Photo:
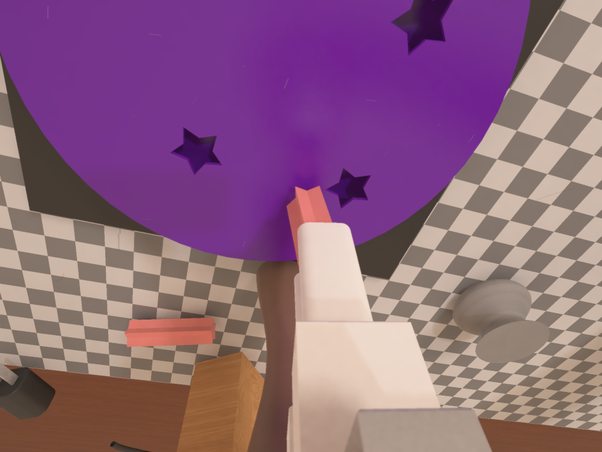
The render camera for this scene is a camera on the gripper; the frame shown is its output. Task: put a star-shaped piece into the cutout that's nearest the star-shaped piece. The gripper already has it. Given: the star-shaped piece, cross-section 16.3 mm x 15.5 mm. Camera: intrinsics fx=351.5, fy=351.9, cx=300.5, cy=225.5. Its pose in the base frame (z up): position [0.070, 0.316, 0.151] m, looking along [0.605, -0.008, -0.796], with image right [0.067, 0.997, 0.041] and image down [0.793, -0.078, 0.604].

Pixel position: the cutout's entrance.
(349,188)
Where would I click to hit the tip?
(306,200)
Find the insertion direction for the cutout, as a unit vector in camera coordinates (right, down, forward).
[-0.04, -0.60, 0.80]
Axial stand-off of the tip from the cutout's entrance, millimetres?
5 mm
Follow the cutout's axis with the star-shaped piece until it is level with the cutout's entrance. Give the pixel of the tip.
(305,193)
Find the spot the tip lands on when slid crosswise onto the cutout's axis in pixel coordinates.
(351,195)
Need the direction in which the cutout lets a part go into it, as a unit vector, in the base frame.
[0.00, 0.00, -1.00]
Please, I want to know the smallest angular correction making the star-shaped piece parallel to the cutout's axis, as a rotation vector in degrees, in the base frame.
[6, -2, 0]
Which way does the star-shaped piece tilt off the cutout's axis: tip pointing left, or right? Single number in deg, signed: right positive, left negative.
-5.6
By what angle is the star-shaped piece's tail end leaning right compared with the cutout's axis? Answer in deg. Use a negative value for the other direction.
+5.6
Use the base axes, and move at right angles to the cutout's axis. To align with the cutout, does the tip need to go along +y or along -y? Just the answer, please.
+y
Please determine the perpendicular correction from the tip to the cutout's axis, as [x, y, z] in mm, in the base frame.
[-0.6, 19.1, 0.0]
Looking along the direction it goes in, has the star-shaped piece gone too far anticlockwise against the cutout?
Yes
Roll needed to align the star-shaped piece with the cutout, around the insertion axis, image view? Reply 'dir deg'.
cw 13.3
